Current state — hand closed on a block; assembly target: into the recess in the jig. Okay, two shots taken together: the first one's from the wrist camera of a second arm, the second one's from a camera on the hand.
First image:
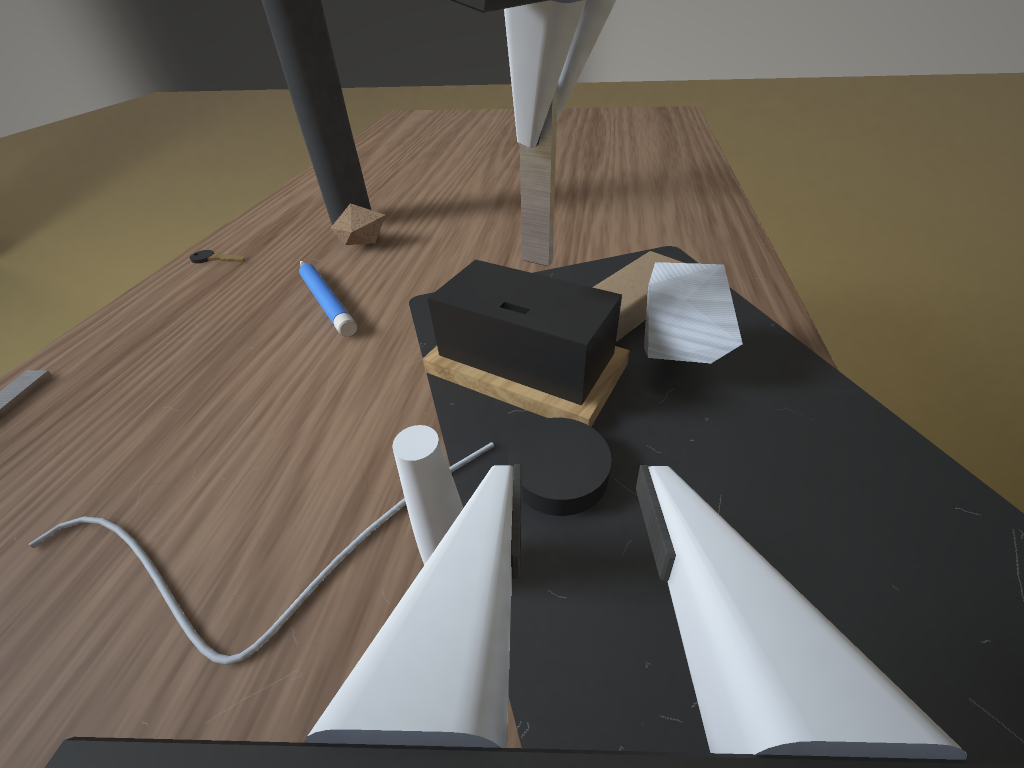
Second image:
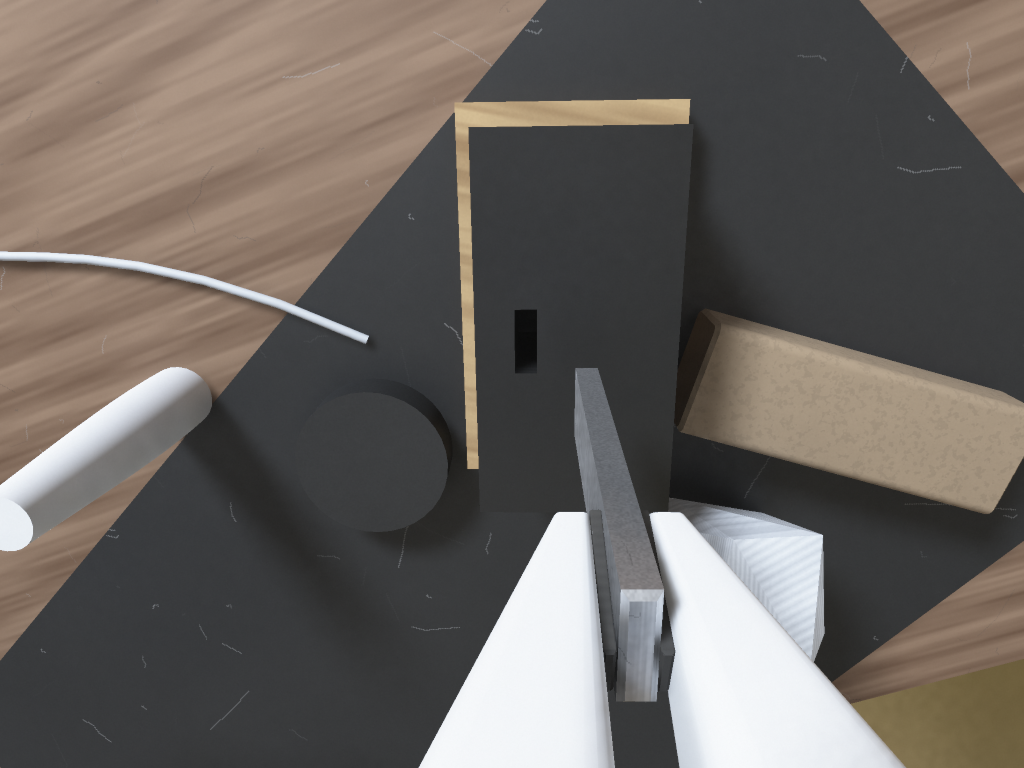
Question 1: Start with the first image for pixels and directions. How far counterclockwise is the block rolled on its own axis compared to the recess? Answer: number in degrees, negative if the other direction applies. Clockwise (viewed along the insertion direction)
0

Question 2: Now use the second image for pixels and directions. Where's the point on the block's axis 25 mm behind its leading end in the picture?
(596, 450)

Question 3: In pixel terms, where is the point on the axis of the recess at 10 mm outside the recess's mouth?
(525, 354)

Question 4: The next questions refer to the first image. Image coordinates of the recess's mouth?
(514, 308)

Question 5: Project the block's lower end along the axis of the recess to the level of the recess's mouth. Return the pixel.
(537, 299)

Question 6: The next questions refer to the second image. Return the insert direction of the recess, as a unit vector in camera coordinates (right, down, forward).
[0.03, -0.32, 0.95]

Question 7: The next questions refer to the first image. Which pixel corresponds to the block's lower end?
(537, 262)

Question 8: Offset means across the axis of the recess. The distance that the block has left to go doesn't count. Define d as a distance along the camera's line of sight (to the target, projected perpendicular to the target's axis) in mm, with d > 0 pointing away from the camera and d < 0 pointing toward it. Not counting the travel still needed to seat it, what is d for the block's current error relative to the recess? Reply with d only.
8

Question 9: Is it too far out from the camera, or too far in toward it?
Too far out from the camera, 8 mm.

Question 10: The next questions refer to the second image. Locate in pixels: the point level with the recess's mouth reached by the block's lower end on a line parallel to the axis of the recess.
(579, 369)

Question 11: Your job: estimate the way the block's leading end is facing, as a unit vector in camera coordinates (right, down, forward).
[0.02, -0.33, 0.94]

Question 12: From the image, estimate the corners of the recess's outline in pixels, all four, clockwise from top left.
(514, 309), (537, 309), (537, 373), (515, 373)

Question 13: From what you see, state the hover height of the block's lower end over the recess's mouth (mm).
21

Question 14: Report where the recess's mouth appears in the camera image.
(525, 342)

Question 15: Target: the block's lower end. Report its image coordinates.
(585, 400)

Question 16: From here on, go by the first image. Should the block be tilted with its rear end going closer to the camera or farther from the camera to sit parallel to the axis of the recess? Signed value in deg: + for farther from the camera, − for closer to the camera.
0

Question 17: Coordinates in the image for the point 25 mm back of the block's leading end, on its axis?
(537, 211)

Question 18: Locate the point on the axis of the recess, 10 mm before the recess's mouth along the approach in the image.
(513, 291)
